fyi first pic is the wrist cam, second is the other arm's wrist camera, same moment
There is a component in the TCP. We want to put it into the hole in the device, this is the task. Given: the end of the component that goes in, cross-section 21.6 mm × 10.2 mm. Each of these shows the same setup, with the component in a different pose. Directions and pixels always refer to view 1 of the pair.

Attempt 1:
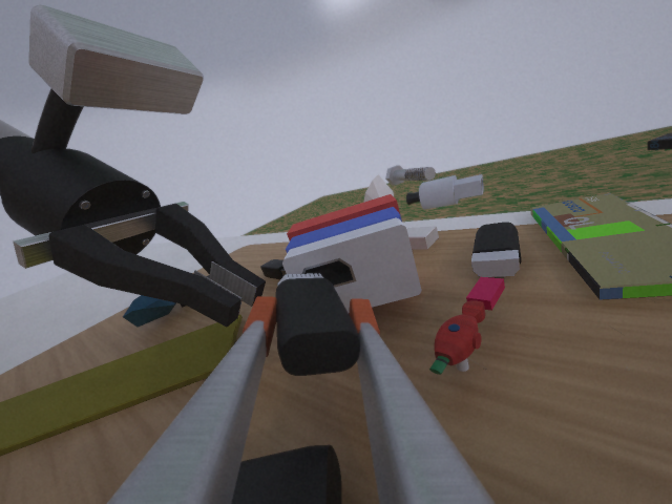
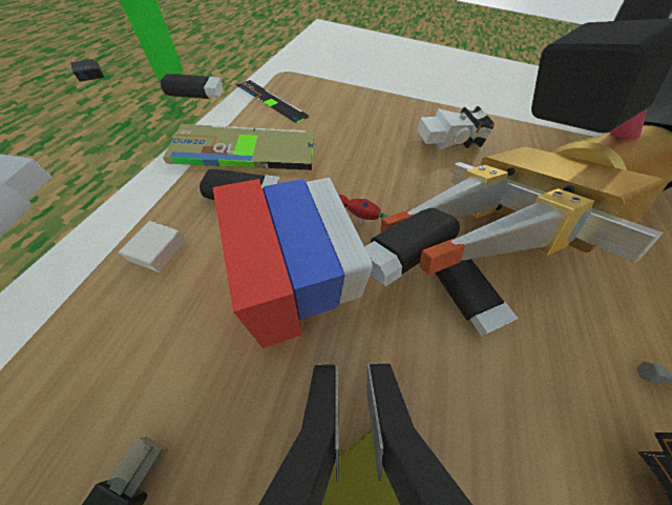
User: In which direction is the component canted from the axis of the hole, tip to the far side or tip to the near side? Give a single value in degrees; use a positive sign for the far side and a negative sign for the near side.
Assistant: 7
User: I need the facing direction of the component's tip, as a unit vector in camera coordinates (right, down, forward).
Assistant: [-0.22, -0.27, 0.94]
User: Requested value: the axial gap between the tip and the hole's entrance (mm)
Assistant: 3.3

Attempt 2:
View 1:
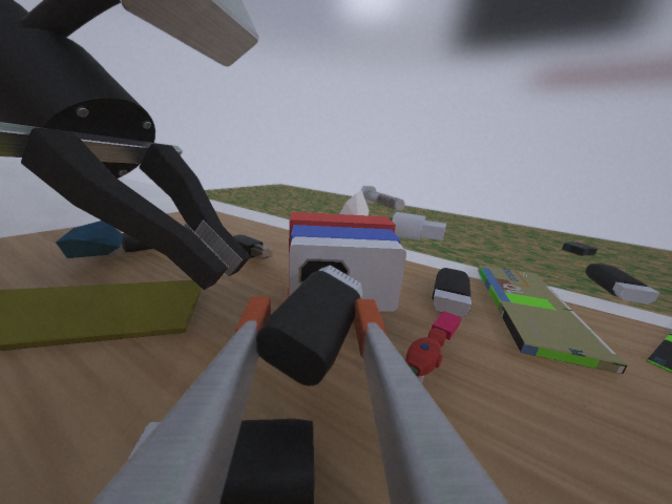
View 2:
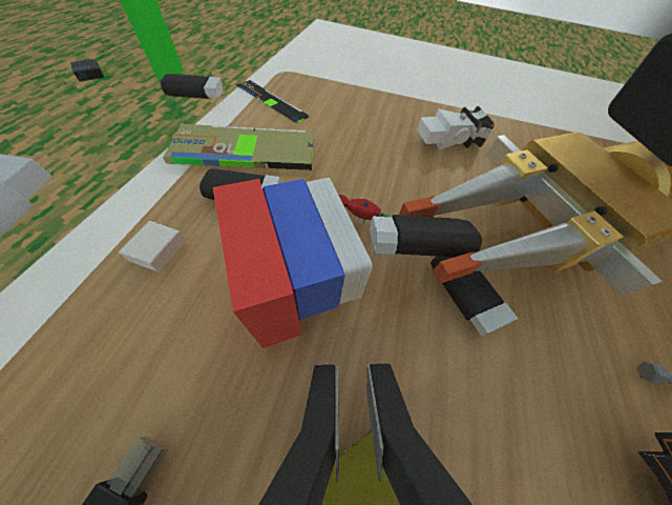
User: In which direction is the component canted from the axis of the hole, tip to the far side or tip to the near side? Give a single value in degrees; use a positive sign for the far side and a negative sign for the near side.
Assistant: 4
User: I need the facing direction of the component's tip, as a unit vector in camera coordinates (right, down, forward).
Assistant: [0.30, -0.31, 0.90]
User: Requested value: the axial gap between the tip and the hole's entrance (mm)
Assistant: 13.2

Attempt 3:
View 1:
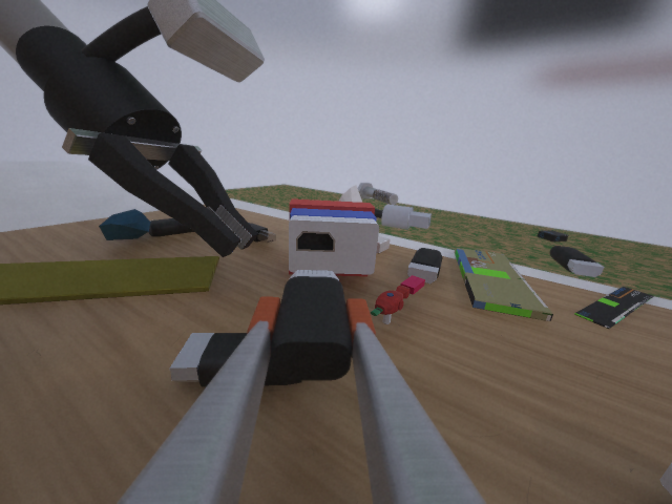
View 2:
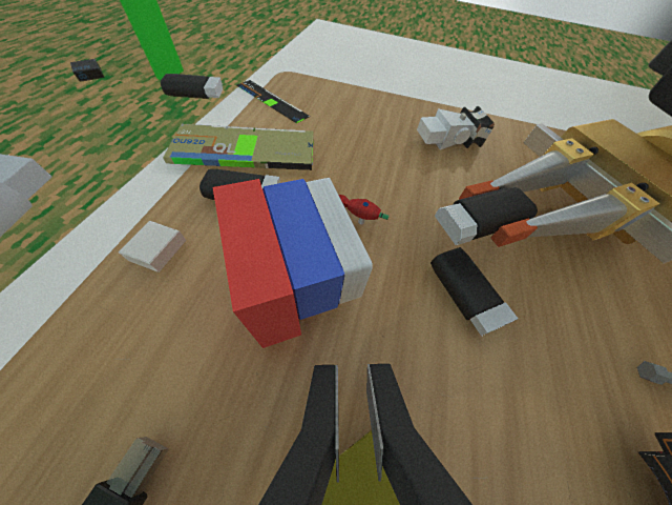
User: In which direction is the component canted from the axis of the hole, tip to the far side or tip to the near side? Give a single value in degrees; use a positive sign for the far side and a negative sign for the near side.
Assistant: 0
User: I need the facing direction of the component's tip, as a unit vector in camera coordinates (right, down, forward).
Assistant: [-0.06, -0.35, 0.94]
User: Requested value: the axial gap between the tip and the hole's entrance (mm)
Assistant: 54.8

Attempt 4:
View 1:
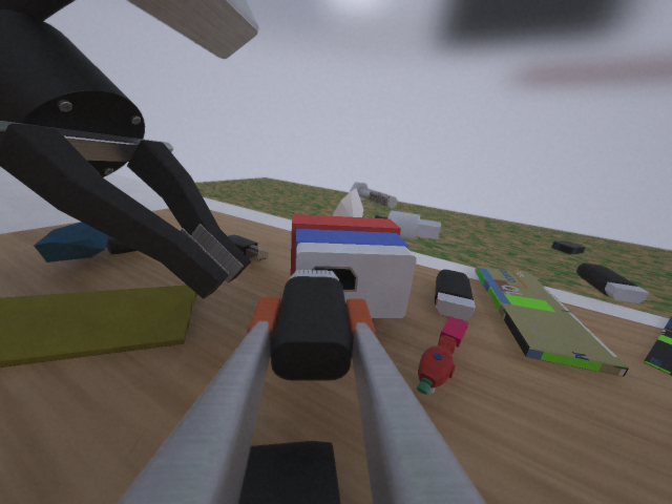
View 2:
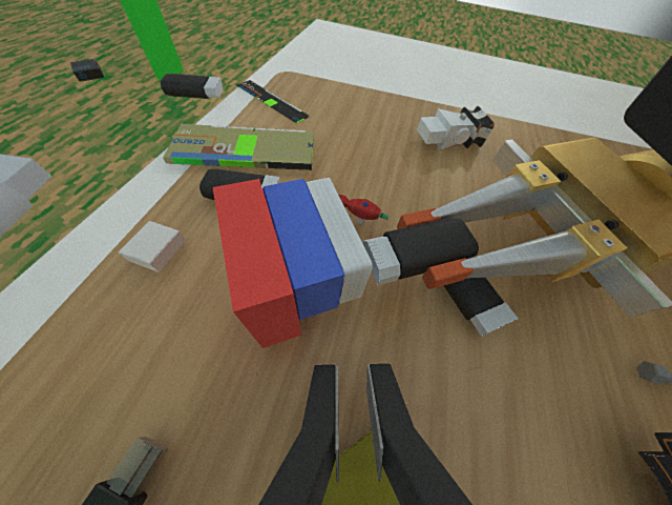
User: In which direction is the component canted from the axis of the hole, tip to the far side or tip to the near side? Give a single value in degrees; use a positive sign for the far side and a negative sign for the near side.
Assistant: 2
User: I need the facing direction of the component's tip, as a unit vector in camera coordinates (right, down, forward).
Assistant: [-0.06, -0.35, 0.94]
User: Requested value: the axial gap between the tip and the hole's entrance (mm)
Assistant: 4.8

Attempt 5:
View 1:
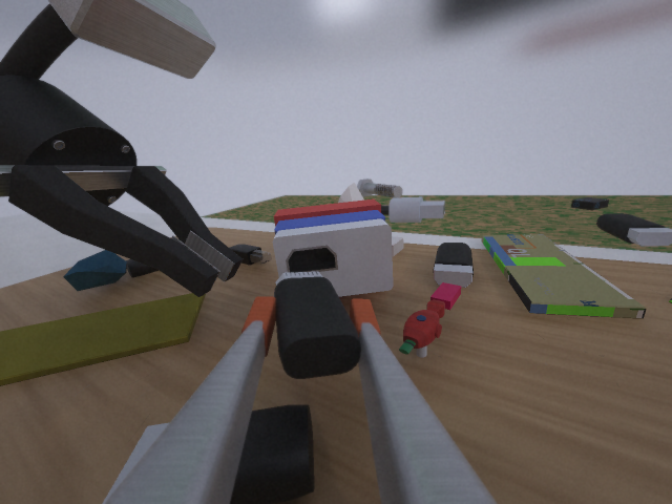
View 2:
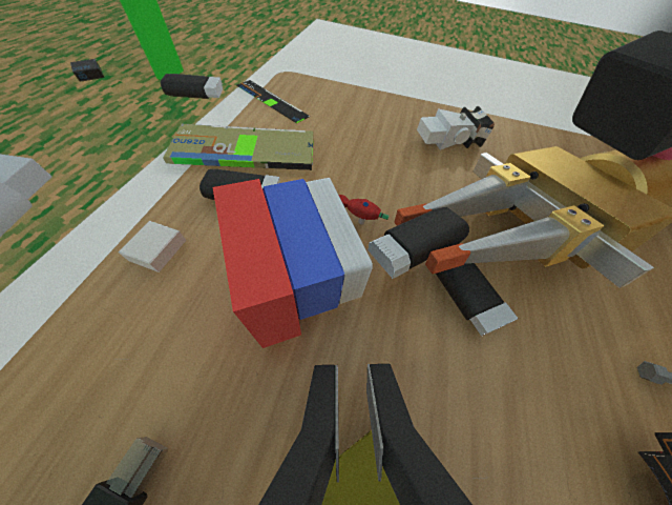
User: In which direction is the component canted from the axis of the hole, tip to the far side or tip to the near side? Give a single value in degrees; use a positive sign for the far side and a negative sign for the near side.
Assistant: 2
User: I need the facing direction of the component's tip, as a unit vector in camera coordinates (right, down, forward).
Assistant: [-0.24, -0.31, 0.92]
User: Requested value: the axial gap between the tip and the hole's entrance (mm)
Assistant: 13.0

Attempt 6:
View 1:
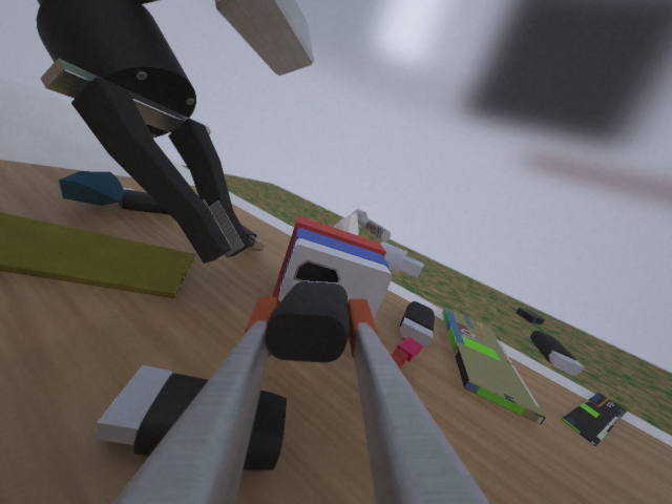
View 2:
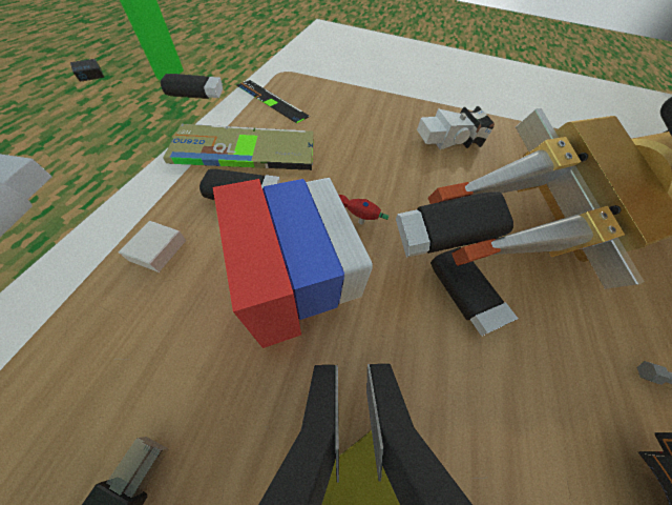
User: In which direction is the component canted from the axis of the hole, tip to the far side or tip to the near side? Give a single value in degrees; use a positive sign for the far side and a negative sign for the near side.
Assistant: 13
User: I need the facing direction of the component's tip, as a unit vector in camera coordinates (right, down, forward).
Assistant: [0.03, -0.10, 0.99]
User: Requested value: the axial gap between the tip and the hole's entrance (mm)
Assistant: 25.9
